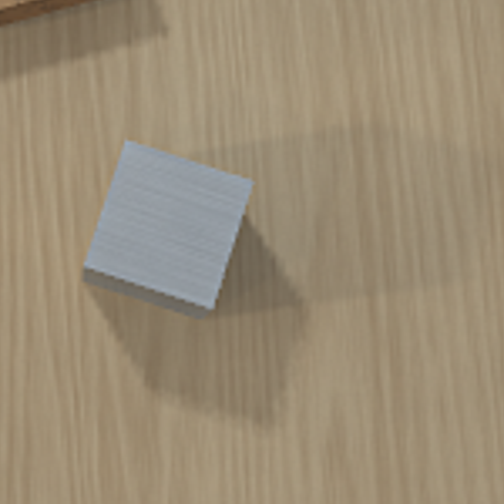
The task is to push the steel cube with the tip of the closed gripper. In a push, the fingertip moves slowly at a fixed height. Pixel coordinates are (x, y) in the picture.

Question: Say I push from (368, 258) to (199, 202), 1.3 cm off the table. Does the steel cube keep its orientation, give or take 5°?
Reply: No
